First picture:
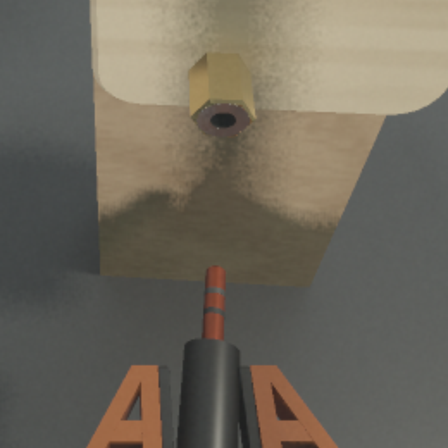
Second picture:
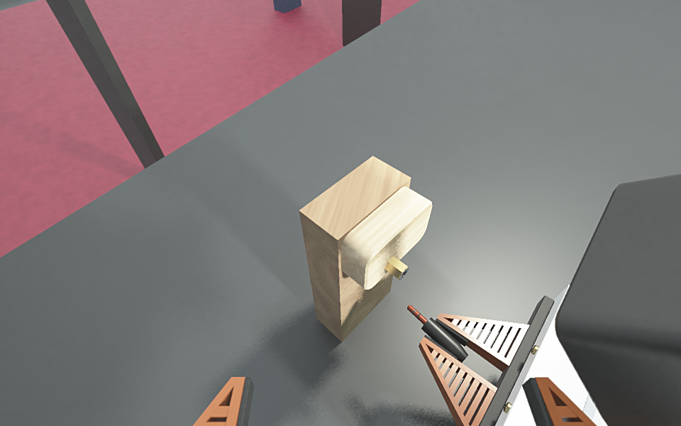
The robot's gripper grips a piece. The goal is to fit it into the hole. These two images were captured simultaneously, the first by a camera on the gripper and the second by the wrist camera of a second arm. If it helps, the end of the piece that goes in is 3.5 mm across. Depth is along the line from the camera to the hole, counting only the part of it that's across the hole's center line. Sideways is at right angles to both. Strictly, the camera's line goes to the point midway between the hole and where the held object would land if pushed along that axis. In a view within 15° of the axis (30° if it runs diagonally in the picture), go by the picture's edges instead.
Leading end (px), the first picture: (216, 268)
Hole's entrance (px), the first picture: (223, 120)
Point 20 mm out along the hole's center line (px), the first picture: (232, 244)
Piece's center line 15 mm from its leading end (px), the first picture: (211, 356)
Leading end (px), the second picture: (408, 306)
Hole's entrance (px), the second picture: (404, 273)
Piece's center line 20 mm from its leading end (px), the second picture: (434, 330)
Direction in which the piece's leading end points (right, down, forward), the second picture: [-0.65, -0.56, 0.51]
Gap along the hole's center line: 6.4 mm
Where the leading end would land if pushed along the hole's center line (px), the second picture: (399, 299)
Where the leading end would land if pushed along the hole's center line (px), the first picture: (214, 236)
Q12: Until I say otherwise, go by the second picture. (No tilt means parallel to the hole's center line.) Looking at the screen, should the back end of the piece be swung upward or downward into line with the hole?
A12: upward
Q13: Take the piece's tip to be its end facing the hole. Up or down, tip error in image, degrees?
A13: Up 5°
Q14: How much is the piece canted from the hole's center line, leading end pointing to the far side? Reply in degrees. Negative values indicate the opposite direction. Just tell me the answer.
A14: +3
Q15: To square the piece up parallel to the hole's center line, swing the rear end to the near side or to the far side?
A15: Far side
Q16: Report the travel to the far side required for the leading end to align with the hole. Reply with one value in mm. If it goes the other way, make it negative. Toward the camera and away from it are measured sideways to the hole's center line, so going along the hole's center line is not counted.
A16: -30.1
